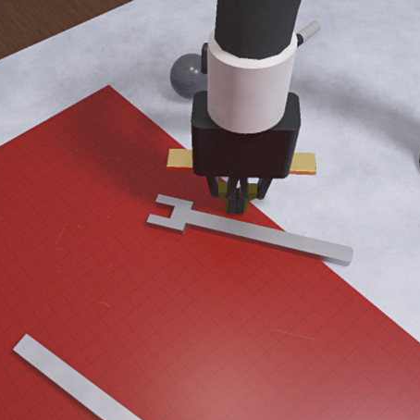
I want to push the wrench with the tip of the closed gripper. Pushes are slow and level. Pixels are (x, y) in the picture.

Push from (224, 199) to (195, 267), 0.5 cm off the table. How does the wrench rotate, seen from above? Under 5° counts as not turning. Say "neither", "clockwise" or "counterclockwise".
counterclockwise
